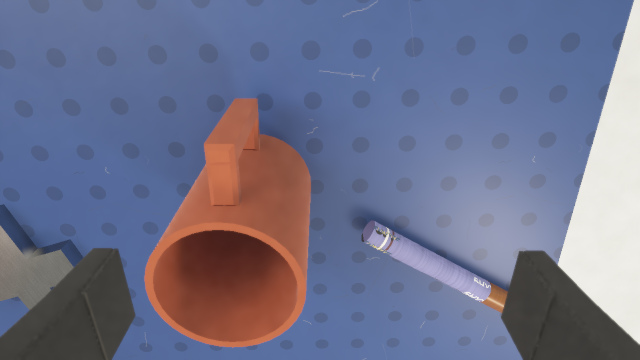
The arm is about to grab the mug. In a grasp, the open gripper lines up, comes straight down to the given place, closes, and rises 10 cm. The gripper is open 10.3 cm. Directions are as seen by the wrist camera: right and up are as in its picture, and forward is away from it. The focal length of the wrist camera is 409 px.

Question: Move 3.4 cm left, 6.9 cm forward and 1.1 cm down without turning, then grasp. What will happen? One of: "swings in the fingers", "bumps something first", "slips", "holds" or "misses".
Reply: holds

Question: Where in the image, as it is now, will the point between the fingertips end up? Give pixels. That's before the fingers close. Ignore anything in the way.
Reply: (240, 268)

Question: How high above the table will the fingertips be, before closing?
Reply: 9.4 cm

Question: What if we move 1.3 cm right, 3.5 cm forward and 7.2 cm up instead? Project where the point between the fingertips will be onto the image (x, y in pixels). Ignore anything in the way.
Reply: (355, 57)

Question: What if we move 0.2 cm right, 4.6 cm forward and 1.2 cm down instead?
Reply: (323, 285)

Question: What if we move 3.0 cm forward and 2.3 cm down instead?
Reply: (318, 328)
